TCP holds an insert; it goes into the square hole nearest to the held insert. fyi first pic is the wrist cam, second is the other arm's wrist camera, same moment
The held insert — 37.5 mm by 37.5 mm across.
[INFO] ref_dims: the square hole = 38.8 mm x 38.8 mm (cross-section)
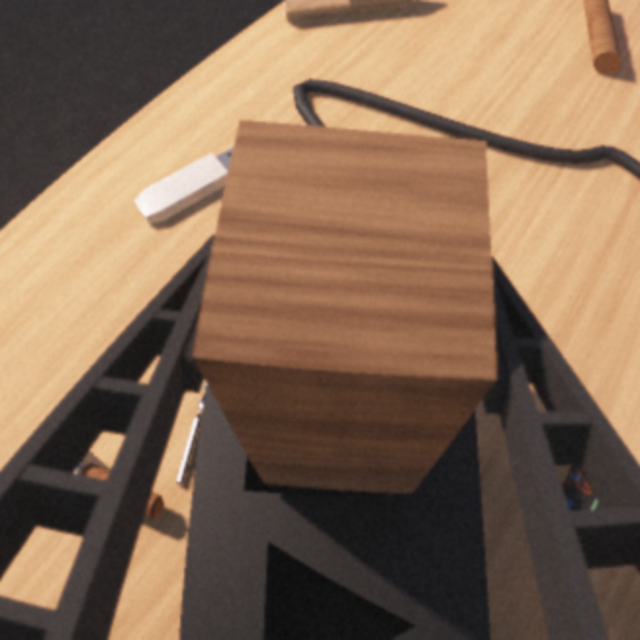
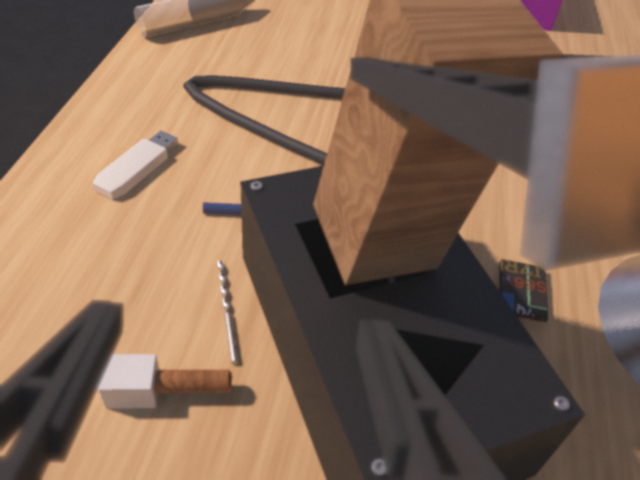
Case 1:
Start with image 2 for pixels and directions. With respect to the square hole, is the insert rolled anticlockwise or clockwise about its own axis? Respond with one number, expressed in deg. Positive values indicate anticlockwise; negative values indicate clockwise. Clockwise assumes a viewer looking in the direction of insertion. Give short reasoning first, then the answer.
Across its tip, its midline runs from (328, 243) to (418, 229)
Matched to the square hole, that would run from (329, 244) to (417, 228)
So it's rolled about 2° clockwise
=> -2
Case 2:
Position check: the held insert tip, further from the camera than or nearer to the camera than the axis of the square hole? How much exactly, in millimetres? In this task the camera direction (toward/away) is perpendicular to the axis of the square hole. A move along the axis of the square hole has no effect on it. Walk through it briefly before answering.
Image 2: tip at (374, 235), square hole at (358, 248)
Image 1: tip at (341, 420), square hole at (320, 426)
Let g be the gap along the axis, d the offset away from image 2's camera, and s the offset to the right in image 2
s ≈ 5.1 mm
In image 2 it looks 5.7 mm out along the axis: 0.67 g + 0.74 d - 0.01 s = 5.7
In image 1 it looks 5.8 mm across the axis (right is positive): 0.72 d + 0.69 s = 5.8
Solving: g = 5.1 mm, d = 3.2 mm
=> Further, 3.2 mm
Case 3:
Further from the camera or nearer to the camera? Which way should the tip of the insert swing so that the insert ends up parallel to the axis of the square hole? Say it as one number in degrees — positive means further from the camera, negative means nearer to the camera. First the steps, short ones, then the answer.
Tip at (374, 235)
50 mm back along its center line: (414, 141)
If it were straight, that would be at (395, 130)
The difference has a component of 6.2 px nearer to the camera
At about 1.91 px/mm, that's 6.2 / 1.91 = 3.2 mm
Its top leans asin(3.2 / 50) = 4° that way, so its tip points further from the camera
=> -4
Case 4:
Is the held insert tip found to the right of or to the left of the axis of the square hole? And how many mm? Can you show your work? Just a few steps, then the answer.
Tip at (374, 235), square hole at (358, 248)
Gap along the axis ≈ 5.1 mm
Pushed straight in, it lands at (372, 244)
Its miss has a component of 13.3 px to the right
Scale that way ≈ 2.61 px/mm
Offset = 13.3 / 2.61 = 5.1 mm
=> Right, 5.1 mm
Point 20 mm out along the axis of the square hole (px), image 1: (313, 397)
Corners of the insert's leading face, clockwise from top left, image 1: (277, 348), (414, 359), (411, 493), (264, 483)
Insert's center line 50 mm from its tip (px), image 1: (345, 356)
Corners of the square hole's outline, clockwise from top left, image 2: (294, 223), (383, 204), (426, 274), (329, 299)
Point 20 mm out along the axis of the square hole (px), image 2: (365, 211)
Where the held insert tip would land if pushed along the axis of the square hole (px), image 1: (342, 427)
